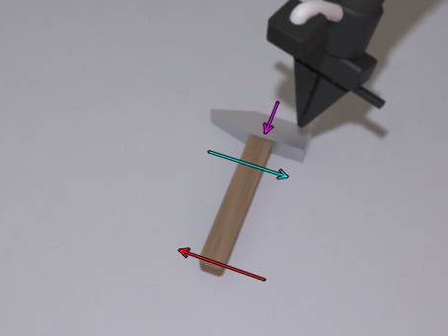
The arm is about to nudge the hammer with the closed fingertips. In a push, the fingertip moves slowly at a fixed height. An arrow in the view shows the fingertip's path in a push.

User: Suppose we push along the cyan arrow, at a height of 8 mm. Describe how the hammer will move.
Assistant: It slides, and turns counterclockwise by about 60° (seen from above).
